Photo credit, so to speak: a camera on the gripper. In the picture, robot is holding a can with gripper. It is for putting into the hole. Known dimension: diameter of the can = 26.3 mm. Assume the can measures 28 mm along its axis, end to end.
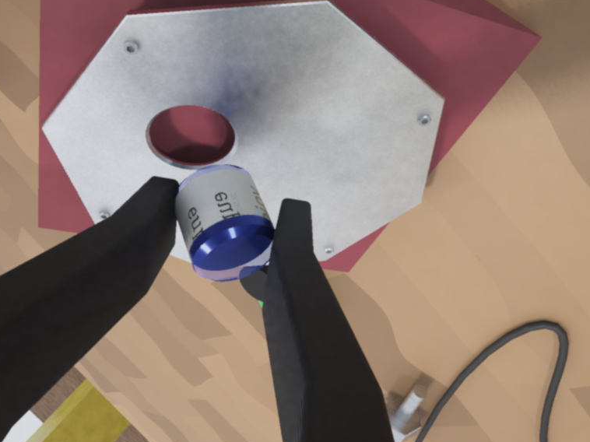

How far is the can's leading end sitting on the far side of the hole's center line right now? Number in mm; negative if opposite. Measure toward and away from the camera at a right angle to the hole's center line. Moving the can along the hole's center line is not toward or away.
6
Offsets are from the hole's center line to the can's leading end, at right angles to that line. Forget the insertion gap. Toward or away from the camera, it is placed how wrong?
Too far away from the camera
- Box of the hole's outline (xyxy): [148, 107, 234, 167]
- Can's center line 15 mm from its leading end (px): (225, 225)
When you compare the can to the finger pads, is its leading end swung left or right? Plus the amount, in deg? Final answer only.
28.6° left
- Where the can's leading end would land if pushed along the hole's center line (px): (213, 154)
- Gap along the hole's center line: 15 mm
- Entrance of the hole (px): (192, 139)
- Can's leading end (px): (211, 189)
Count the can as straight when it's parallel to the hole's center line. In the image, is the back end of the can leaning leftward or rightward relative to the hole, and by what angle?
Rightward, 17.6°
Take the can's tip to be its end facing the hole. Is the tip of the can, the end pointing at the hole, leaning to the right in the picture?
No
